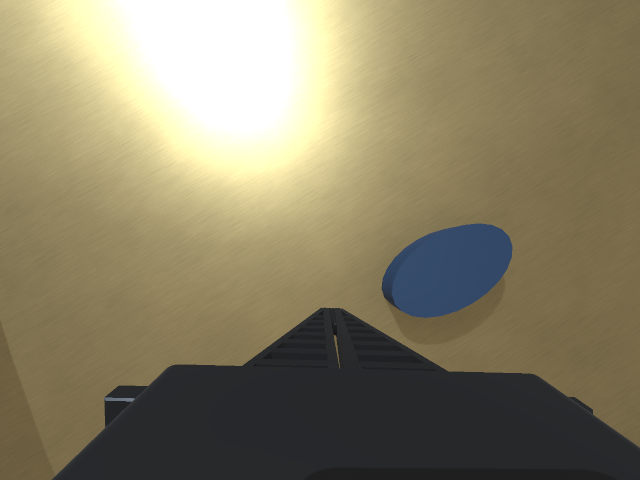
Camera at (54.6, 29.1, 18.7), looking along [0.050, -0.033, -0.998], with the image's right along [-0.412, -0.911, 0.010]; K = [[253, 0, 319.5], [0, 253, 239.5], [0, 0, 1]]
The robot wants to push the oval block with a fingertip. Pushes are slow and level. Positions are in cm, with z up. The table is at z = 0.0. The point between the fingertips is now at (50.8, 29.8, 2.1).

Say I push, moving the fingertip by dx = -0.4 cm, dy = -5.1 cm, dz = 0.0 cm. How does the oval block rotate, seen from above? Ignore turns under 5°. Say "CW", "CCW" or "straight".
straight
